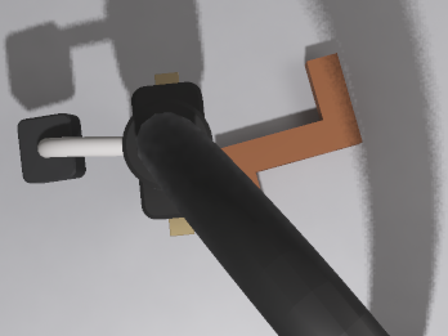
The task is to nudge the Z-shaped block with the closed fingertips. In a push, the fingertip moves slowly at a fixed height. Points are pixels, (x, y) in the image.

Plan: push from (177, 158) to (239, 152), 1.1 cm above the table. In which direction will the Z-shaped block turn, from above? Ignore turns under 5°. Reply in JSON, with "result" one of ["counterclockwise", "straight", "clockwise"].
{"result": "straight"}
